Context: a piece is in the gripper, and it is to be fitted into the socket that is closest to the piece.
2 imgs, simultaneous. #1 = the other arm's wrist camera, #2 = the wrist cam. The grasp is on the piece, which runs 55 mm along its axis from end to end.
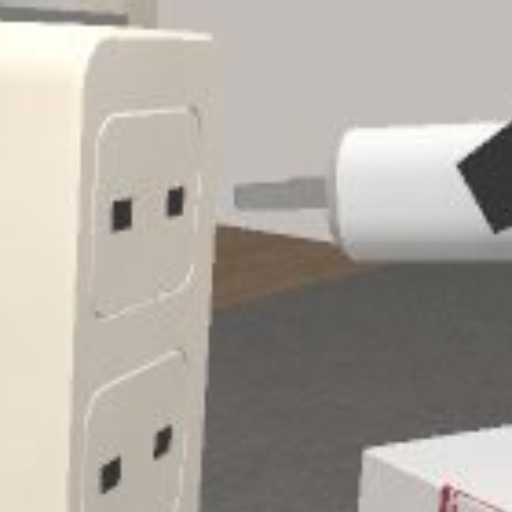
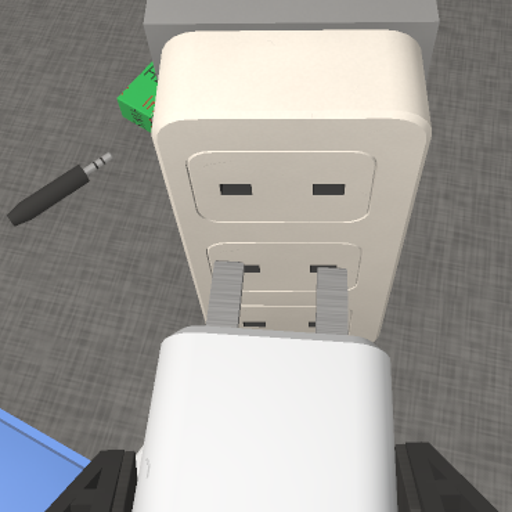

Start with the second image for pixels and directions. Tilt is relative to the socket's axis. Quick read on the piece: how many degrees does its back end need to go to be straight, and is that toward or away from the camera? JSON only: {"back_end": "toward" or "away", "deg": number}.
{"back_end": "away", "deg": 8}
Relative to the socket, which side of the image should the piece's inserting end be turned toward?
Left
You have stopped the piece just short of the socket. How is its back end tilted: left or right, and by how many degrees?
Left, 3°
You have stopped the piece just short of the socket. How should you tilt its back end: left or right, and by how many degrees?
Right, 3°
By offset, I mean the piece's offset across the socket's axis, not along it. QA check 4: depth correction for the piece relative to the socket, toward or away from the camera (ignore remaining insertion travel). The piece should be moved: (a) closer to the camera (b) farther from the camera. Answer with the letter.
b
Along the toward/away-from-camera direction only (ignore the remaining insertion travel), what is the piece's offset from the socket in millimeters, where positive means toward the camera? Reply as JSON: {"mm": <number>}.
{"mm": 5}
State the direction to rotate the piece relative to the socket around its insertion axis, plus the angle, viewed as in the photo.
counterclockwise, 2°
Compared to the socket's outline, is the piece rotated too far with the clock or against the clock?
with
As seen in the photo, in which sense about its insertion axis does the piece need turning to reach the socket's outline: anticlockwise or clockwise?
anticlockwise
